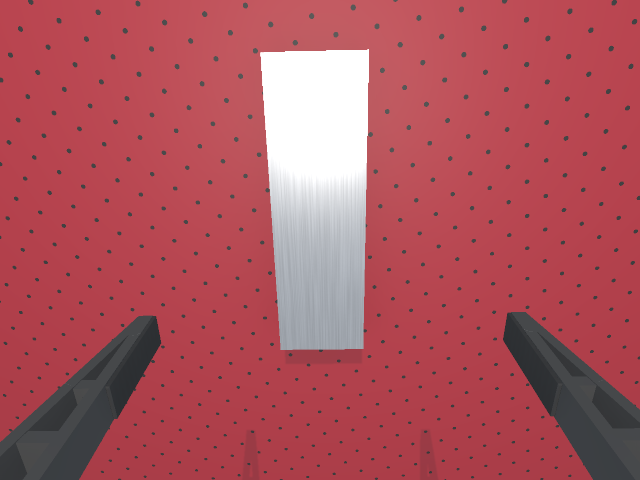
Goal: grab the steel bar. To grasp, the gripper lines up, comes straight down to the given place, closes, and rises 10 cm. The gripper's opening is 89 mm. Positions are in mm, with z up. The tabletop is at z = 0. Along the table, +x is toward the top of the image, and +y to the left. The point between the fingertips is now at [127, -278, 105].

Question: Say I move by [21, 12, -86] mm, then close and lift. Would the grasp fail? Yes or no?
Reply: Yes
